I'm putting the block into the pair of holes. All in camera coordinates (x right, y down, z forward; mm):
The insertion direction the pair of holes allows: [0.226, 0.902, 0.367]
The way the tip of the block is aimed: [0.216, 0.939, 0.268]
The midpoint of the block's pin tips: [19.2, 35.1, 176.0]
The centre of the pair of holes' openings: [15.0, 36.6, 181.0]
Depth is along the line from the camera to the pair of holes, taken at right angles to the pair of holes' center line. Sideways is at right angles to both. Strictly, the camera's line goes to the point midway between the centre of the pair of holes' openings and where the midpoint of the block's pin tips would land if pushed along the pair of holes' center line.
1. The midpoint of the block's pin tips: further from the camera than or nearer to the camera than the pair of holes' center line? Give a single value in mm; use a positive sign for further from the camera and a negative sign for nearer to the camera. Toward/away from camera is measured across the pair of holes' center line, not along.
-4.3
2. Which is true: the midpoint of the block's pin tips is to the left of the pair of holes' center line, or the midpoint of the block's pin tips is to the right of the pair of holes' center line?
Right
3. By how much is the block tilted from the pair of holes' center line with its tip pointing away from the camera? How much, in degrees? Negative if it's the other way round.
-6.1
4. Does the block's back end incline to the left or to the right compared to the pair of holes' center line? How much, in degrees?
Right, 0.8°
